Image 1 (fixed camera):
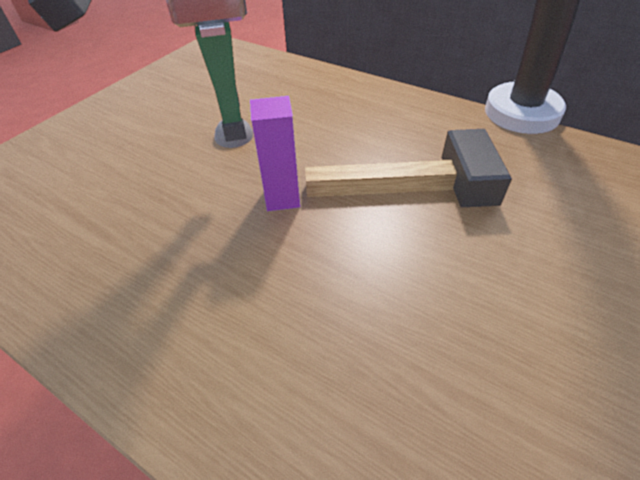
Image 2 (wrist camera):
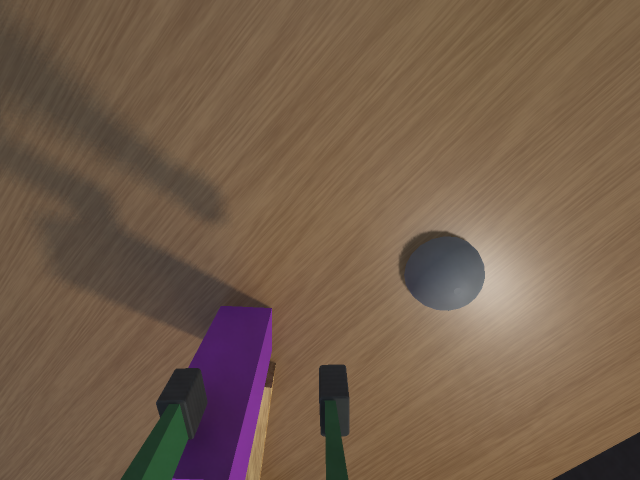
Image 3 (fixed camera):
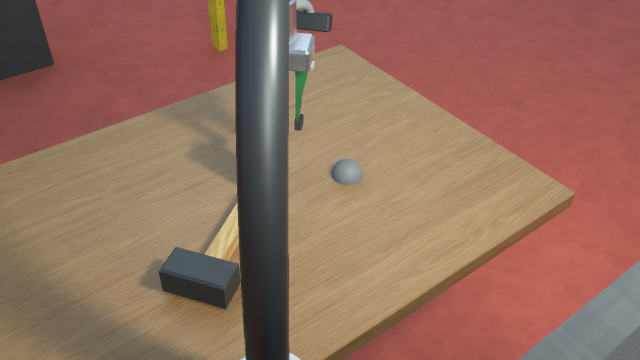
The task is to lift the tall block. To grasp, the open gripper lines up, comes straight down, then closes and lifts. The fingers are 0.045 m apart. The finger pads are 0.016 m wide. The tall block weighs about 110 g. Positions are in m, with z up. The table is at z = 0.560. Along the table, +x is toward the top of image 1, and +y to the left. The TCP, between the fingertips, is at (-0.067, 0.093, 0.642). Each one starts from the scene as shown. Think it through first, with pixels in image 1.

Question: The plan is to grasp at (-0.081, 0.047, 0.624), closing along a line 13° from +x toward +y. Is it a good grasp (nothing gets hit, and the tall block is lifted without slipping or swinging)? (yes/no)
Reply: Open fingertips: (278, 131) and (286, 159)
Their height above the table: 0.064 m
Way in: clear.
The fingers overlap it by 0.041 m from their tips.
Width at the pads: 0.033 m
Once gripped, the pads press on it head-on.
Weight: about 110 g
Center of mass: (277, 157), 0.007 m horizontally from the middle of where it's gripped
The pads can hold that.
Answer: yes

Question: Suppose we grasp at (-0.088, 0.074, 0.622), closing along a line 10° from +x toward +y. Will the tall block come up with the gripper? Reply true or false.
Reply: Open fingertips: (252, 137) and (255, 166)
Their height above the table: 0.062 m
Way in: clear.
The fingers overlap it by 0.043 m from their tips.
Width at the pads: 0.032 m
Once gripped, the pads press on it head-on.
Weight: about 110 g
Center of mass: (277, 157), 0.017 m horizontally from the middle of where it's gripped
The pads can hold that.
Answer: true
